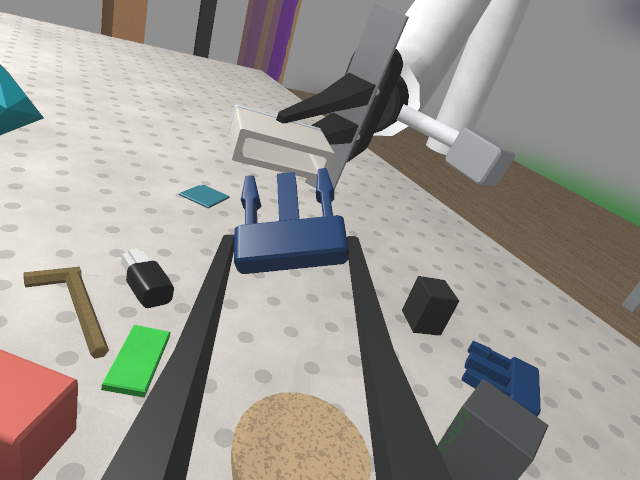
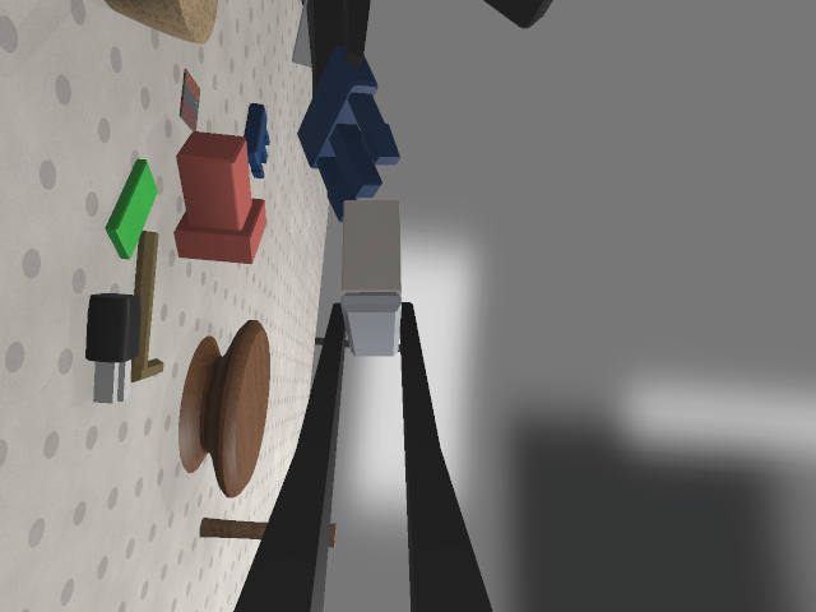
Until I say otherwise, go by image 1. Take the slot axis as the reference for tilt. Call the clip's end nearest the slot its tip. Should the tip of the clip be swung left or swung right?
It should be swung left.
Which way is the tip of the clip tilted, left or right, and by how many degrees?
Right, 12 degrees
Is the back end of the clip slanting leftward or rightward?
It slants leftward.
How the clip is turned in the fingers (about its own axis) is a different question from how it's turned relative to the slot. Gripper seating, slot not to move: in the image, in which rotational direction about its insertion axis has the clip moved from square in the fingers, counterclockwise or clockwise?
Counterclockwise
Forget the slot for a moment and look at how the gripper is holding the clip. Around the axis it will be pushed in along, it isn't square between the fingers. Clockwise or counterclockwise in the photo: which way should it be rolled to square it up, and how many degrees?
clockwise, 5 degrees
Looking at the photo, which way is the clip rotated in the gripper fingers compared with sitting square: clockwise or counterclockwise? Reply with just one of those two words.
counterclockwise
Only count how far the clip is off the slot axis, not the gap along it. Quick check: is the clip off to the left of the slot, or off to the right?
It's off to the left.
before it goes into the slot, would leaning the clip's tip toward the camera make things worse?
yes
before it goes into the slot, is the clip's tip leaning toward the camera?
yes
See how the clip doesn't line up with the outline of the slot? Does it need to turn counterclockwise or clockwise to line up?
clockwise
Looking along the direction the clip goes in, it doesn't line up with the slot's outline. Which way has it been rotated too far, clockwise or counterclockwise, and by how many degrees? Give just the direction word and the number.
counterclockwise 27
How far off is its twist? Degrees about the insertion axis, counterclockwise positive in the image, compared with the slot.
+27
